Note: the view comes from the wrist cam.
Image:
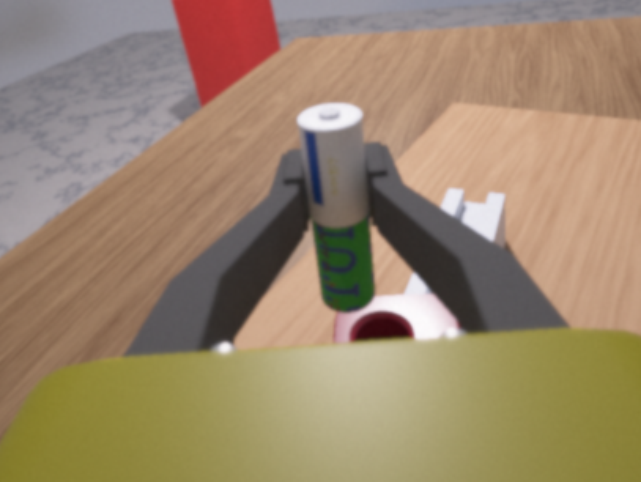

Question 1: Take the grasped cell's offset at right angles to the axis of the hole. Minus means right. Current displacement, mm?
8.7 mm
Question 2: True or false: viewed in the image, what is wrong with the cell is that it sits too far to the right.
False
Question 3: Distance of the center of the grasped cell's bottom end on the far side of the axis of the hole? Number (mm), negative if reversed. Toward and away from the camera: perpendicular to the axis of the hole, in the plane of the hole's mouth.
3.1
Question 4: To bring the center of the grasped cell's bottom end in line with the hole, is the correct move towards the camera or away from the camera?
towards
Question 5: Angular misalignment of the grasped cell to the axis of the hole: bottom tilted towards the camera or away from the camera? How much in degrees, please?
0°
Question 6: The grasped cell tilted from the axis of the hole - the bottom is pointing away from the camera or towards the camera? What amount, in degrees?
0°
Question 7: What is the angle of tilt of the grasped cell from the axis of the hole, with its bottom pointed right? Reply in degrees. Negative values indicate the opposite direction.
-3
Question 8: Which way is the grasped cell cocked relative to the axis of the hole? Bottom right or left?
left
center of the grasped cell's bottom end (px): (348, 293)
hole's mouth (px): (381, 334)
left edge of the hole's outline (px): (354, 339)
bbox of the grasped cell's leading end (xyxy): [321, 274, 375, 314]
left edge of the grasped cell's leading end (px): (321, 296)
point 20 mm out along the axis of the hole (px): (374, 289)
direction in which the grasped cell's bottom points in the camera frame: [0.11, 0.91, 0.40]
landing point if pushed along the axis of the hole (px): (355, 331)
